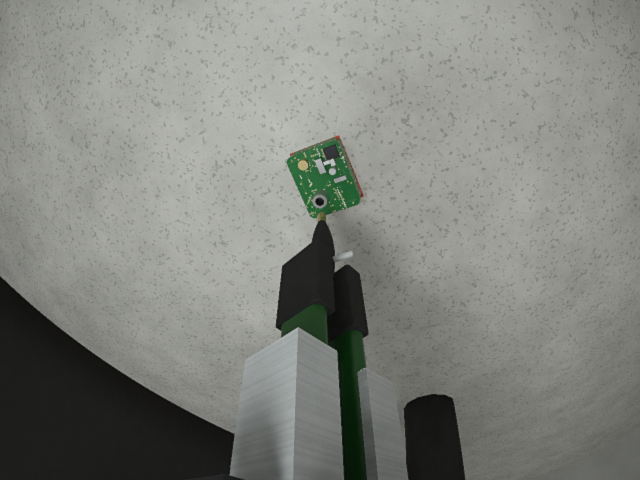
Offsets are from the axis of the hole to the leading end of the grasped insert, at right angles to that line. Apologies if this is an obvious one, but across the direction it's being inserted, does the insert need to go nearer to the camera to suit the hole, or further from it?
nearer
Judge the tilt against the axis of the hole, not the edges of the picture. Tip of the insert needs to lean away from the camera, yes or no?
Yes
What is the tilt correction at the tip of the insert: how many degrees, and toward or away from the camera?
5° away from the camera
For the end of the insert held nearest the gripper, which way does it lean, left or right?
right
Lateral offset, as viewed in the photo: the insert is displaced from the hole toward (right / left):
Right
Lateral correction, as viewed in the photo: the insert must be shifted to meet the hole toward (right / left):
Left
